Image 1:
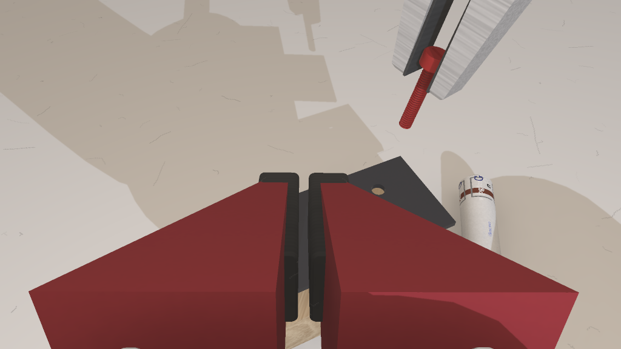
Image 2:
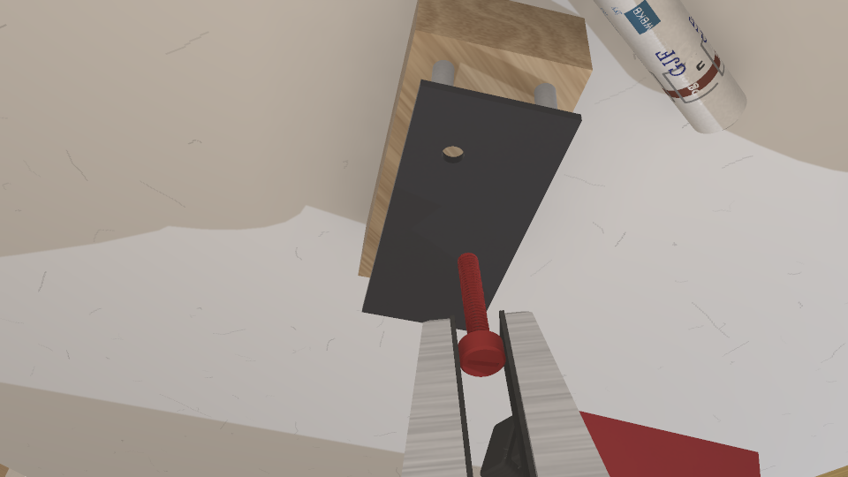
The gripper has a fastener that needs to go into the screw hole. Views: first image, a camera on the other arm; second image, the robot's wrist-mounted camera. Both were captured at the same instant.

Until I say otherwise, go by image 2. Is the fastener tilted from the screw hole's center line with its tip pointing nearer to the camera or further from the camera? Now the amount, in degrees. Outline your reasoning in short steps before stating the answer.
Tip at (467, 260)
20 mm back along its center line: (479, 337)
If it were straight, that would be at (464, 349)
The difference has a component of 10.5 px nearer to the camera
At about 3.2 px/mm, that's 10.5 / 3.2 = 3.3 mm
Its tail end leans asin(3.3 / 20) = 9° that way, so its tip points further from the camera
Final answer: further, 9°

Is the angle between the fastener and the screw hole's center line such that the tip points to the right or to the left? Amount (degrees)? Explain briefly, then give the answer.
Tip at (467, 260)
20 mm back along its center line: (479, 337)
If it were straight, that would be at (464, 349)
The difference has a component of 13.6 px to the right
At about 5.87 px/mm, that's 13.6 / 5.87 = 2.3 mm
Its tail end leans asin(2.3 / 20) = 7° that way, so its tip points to the left
Final answer: left, 7°

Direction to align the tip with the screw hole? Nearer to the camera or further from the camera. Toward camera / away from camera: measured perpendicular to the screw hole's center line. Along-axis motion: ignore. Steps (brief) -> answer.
Image 2: tip at (467, 260), screw hole at (452, 154)
Image 1: tip at (404, 125), screw hole at (378, 189)
Let g be the gap along the axis, d the offset away from image 2's camera, and s the offset to the right in image 2
s ≈ 4.0 mm
In image 2 it looks 19.8 mm out along the axis: 0.67 g + 0.75 d - 0.01 s = 19.8
In image 1 it looks 20.9 mm out along the axis: 0.64 g - 0.59 d - 0.49 s = 20.9
Solving: g = 33.0 mm, d = -3.0 mm
Final answer: further

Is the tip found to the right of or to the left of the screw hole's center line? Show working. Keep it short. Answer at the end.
Tip at (467, 260), screw hole at (452, 154)
Gap along the axis ≈ 33.0 mm
Pushed straight in, it lands at (471, 146)
Its miss has a component of 18.0 px to the right
Scale that way ≈ 4.45 px/mm
Offset = 18.0 / 4.45 = 4.0 mm
Final answer: right
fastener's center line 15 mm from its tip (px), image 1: (423, 85)
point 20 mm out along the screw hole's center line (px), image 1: (384, 151)
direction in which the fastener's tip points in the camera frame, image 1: [-0.18, 0.66, 0.73]
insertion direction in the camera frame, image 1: [0.02, 0.66, 0.75]
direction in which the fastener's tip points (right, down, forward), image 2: [-0.05, -0.63, 0.77]
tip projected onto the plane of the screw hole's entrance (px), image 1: (391, 192)
